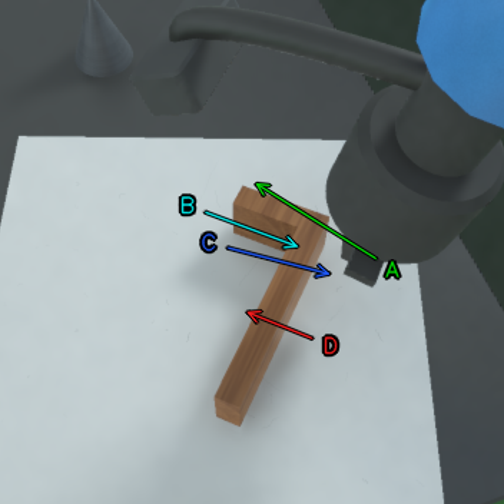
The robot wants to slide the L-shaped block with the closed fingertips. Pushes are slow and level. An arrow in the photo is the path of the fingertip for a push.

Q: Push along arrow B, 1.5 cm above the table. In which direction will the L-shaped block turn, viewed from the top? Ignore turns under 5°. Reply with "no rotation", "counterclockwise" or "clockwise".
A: clockwise
